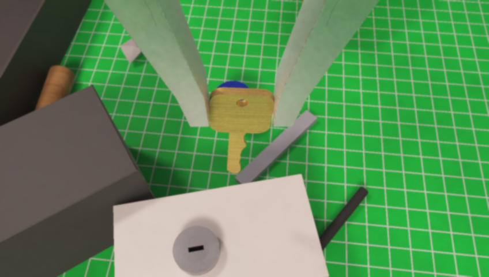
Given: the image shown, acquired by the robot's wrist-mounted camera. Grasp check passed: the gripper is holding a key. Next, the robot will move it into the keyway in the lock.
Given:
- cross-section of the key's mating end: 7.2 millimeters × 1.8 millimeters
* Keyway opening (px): [196, 248]
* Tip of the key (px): [235, 171]
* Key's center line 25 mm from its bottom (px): [238, 140]
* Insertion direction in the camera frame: [0.02, 0.48, 0.88]
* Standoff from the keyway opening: 39.3 mm
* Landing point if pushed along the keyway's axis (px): [237, 202]
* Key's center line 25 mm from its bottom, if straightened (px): [233, 144]
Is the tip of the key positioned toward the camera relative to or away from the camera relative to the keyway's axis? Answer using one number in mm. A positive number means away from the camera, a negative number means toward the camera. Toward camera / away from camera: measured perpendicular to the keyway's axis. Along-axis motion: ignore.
+18.3
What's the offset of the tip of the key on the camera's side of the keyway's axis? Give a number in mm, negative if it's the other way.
-18.3
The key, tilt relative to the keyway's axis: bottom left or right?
Left
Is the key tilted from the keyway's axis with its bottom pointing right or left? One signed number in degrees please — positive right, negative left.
-5
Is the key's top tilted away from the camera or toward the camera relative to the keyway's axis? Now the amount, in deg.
3 deg away
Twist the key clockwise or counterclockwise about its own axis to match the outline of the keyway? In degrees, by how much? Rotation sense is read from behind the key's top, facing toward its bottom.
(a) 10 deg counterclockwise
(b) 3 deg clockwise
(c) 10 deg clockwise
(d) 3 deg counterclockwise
a
